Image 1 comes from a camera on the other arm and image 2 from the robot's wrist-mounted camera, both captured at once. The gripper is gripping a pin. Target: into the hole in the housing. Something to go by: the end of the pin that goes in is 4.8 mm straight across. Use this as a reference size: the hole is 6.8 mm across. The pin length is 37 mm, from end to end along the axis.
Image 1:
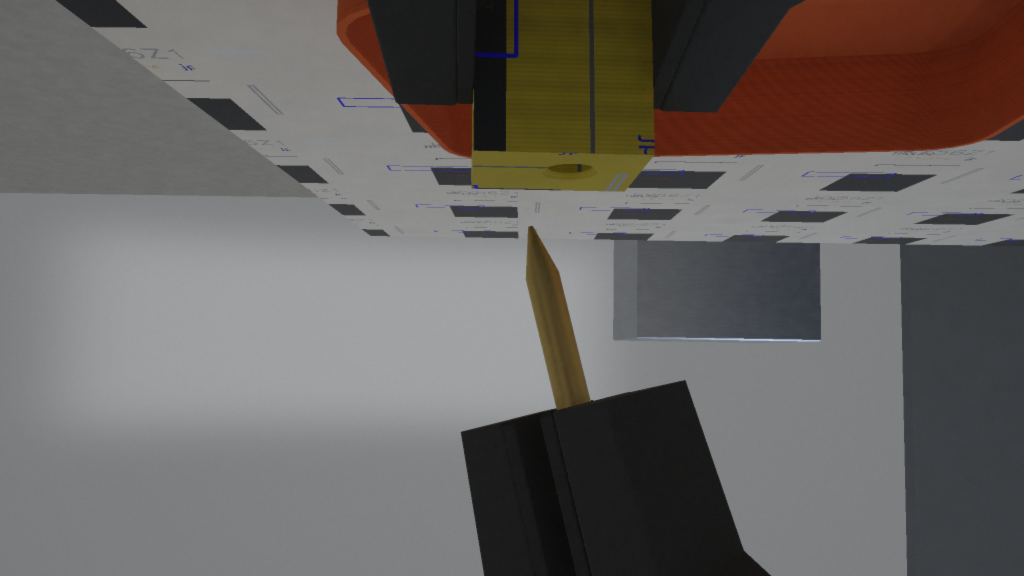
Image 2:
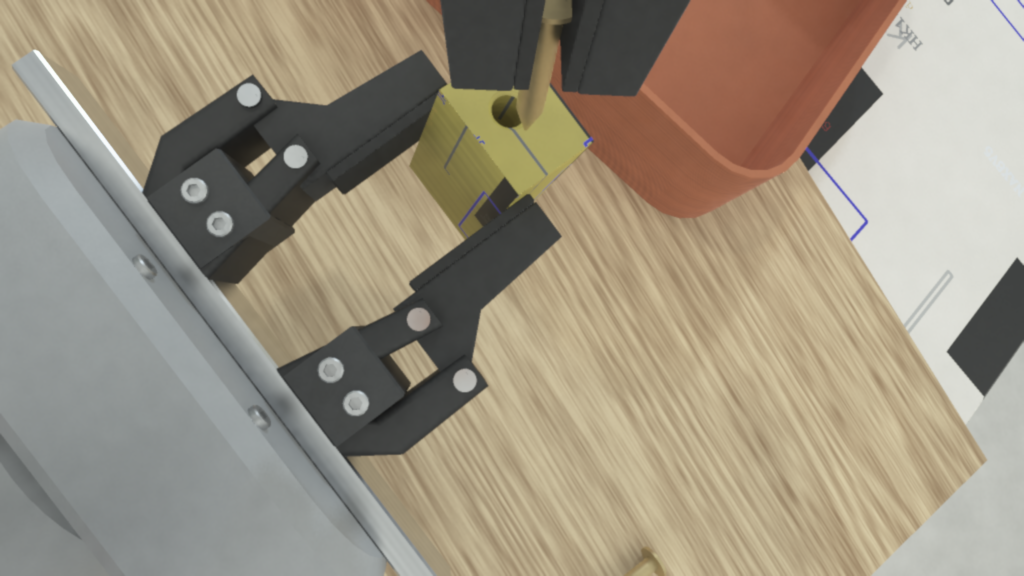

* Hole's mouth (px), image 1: (569, 171)
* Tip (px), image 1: (530, 226)
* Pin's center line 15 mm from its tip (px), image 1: (555, 329)
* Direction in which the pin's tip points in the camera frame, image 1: [-0.23, -0.96, 0.15]
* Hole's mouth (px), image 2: (509, 109)
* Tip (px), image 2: (525, 128)
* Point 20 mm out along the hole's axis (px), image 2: (539, 63)
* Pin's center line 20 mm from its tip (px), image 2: (539, 61)
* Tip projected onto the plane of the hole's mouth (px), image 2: (512, 146)
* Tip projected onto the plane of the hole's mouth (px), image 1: (530, 162)
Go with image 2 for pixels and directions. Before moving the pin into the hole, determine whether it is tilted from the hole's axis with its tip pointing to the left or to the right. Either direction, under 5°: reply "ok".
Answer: Right
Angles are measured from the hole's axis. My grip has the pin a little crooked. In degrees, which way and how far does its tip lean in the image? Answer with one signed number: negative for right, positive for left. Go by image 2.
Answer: -10°
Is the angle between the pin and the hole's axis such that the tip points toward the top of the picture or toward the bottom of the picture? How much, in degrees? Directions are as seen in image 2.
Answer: 9° down
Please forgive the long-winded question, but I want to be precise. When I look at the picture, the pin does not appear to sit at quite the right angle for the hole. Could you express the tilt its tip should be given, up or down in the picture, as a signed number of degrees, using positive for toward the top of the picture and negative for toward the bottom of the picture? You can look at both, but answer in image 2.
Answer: +9°
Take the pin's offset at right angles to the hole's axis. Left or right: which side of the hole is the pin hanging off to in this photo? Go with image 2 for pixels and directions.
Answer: right
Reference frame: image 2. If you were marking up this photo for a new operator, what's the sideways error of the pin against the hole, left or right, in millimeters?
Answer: Right, 0.6 mm
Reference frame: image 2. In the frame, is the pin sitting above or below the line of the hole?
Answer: Below
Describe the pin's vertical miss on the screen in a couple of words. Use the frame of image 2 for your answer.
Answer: Too far down
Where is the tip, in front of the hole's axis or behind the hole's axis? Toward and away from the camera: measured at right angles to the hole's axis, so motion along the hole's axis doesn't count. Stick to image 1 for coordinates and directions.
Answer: In front
